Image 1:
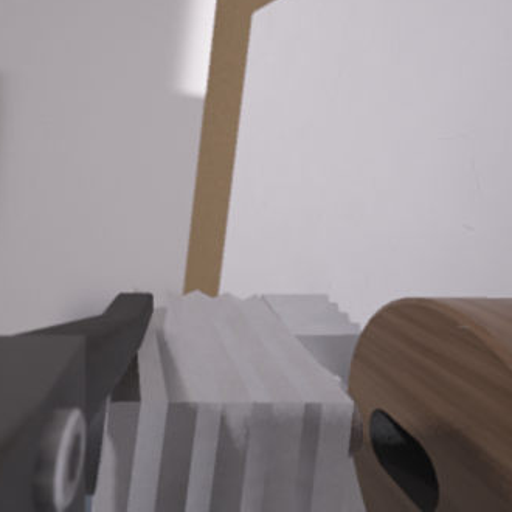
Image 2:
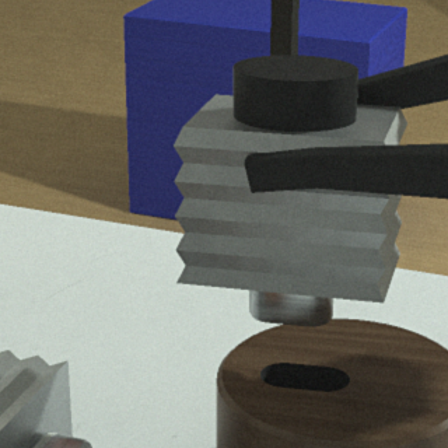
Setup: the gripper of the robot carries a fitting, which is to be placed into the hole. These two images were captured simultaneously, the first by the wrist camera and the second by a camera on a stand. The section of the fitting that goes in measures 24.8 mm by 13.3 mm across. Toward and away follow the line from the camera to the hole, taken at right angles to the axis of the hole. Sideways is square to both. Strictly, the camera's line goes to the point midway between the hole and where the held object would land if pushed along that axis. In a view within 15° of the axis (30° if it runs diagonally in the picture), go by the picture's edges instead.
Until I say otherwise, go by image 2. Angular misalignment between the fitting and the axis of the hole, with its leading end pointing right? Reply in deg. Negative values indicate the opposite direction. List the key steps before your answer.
Leading end at (290, 315)
50 mm back along its center line: (294, 150)
If it were straight, that would be at (295, 153)
The difference has a component of 1.9 px left
At about 3.64 px/mm, that's 1.9 / 3.64 = 0.5 mm
Its tail end leans asin(0.5 / 50) = 1° that way, so its leading end points right
Answer: 1
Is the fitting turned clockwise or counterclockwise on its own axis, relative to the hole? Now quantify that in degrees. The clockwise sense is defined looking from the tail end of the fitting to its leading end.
clockwise, 3°
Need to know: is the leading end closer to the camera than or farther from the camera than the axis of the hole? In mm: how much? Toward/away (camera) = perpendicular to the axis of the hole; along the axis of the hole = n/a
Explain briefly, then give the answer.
Image 2: leading end at (290, 315), hole at (304, 376)
Image 1: leading end at (337, 407), hole at (400, 455)
Let g be the gap along the axis, d the offset away from image 2's camera, and s the offset to the right in image 2
s ≈ -4.6 mm
In image 2 it looks 17.6 mm out along the axis: 0.87 g + 0.49 d = 17.6
In image 1 it looks -10.9 mm across the axis (down is positive): -0.88 d + 0.47 s = -10.9
Solving: g = 14.6 mm, d = 9.9 mm
Answer: farther, 9.9 mm
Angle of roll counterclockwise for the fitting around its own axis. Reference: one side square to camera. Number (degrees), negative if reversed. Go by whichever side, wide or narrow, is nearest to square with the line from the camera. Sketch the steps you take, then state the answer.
Across its leading end, its midline runs from (252, 312) to (330, 319)
Square to the camera, that would run from (251, 315) to (330, 316)
So it's rolled about 11° clockwise
Answer: -11
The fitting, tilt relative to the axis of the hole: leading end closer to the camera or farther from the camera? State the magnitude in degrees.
closer, 2°
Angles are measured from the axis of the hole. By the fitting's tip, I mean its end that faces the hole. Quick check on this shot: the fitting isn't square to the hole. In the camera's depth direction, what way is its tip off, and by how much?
Toward the camera, 2°
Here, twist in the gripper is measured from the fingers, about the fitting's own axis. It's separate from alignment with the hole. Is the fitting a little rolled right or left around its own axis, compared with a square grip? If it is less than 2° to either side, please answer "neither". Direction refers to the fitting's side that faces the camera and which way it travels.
neither
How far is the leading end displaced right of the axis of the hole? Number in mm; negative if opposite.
-4.6
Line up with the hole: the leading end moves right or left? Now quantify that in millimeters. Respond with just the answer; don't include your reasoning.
right, 4.6 mm
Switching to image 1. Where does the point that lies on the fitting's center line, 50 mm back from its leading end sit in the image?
(145, 407)
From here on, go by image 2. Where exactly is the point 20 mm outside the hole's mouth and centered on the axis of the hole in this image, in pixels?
(307, 315)
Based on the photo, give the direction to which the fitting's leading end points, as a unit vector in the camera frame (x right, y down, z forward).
[-0.01, 0.91, 0.41]
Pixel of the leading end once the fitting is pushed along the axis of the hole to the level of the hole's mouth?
(289, 359)
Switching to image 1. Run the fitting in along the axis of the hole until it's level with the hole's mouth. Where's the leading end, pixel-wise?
(386, 404)
